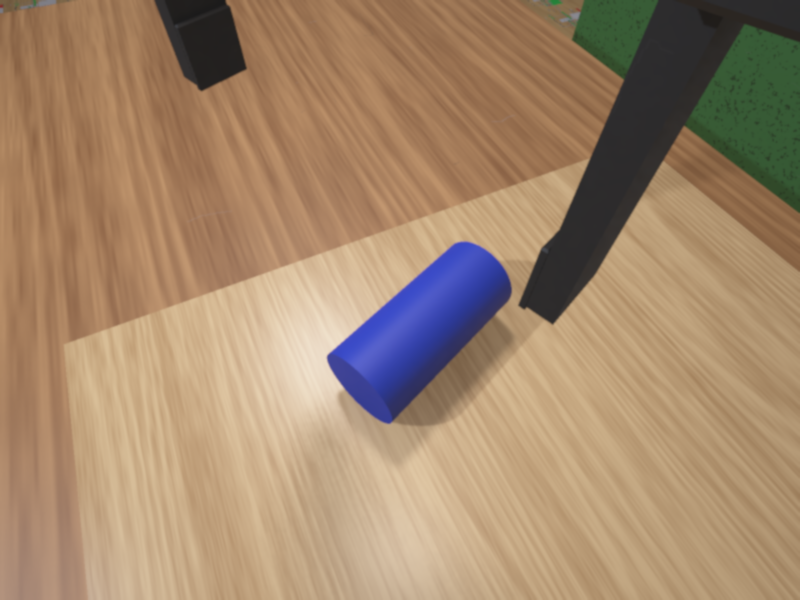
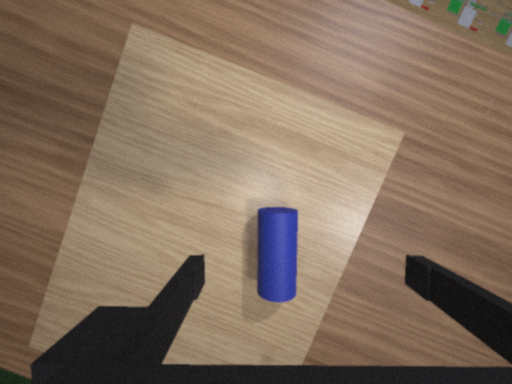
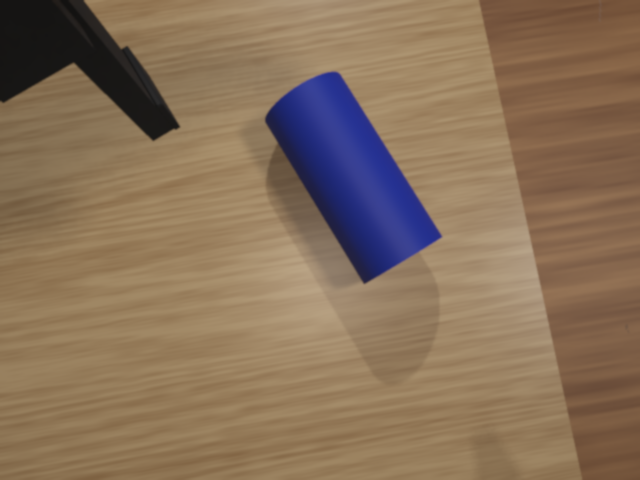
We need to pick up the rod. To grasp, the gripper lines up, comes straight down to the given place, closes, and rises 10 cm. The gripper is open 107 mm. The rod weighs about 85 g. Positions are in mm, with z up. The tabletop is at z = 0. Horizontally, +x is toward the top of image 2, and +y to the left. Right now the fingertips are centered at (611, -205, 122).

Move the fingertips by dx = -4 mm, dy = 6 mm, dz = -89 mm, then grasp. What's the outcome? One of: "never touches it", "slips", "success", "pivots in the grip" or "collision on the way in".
slips

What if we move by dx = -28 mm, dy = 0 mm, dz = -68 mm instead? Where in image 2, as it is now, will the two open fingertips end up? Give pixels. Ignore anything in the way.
(224, 268) and (353, 268)

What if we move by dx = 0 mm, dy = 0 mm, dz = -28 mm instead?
(214, 250) and (378, 251)

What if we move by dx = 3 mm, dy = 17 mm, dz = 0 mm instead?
(173, 262) and (372, 262)

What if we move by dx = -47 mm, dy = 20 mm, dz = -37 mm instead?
(190, 310) and (341, 311)
